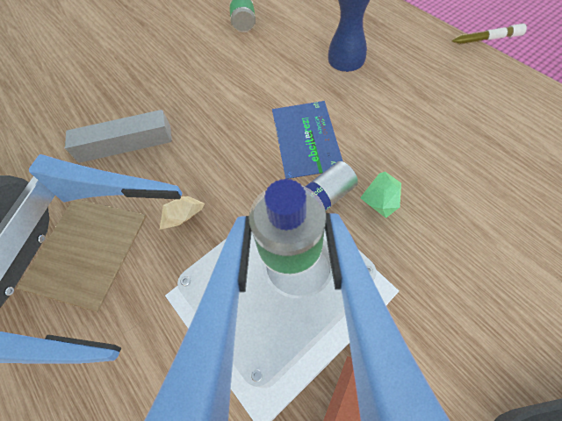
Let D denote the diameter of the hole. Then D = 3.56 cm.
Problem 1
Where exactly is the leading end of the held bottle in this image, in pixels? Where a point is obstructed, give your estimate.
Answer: (290, 246)
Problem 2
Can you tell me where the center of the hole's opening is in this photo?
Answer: (298, 262)
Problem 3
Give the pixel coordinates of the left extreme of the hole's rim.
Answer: (265, 264)
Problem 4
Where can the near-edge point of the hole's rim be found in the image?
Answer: (300, 294)
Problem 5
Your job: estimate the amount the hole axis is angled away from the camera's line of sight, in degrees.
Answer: 20
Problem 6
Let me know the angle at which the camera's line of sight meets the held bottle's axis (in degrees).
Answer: 23
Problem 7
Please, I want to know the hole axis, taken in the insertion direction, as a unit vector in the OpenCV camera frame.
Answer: [0.06, 0.48, 0.88]
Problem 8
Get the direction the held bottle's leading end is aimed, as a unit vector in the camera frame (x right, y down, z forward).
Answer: [0.06, 0.48, 0.88]
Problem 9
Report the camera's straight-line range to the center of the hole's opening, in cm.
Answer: 19.0 cm
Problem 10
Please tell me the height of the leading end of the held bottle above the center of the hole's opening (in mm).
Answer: 33.7
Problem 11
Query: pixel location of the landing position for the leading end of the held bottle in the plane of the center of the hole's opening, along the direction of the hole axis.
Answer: (292, 270)
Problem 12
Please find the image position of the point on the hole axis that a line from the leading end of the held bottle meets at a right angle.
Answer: (297, 236)
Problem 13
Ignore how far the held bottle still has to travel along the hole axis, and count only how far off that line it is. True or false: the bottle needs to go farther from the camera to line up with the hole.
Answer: True
